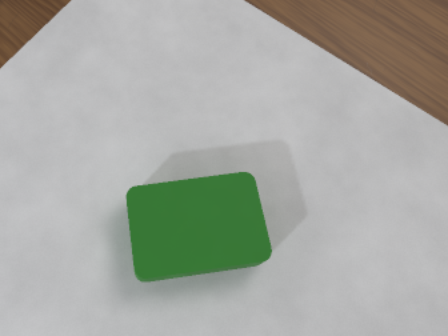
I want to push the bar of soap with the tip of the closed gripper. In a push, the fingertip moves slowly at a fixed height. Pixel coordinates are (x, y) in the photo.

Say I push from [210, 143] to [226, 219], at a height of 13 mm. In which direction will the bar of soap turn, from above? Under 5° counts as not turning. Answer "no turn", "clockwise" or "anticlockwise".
clockwise

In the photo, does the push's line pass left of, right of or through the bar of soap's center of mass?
Right of it
